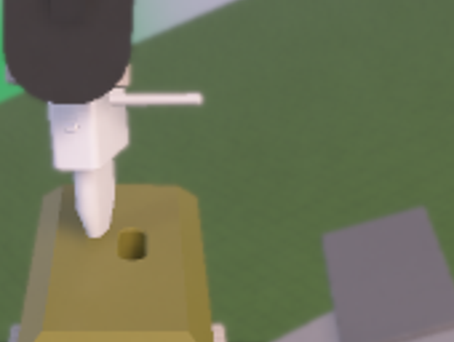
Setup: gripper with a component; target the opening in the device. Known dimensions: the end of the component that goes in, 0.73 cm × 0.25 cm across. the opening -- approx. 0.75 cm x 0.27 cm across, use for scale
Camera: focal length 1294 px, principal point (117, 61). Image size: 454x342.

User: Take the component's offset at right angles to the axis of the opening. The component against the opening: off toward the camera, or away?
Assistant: away
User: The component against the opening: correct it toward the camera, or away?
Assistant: toward the camera
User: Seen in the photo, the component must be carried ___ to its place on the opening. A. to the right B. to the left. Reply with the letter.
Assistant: A
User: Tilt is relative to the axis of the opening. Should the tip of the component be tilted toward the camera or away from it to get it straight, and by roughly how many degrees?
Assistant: Away from the camera, 6°
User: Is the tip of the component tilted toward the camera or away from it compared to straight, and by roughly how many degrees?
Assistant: Toward the camera, 6°
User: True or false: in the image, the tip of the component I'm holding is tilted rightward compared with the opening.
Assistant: True
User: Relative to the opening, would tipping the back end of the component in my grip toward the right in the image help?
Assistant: Yes
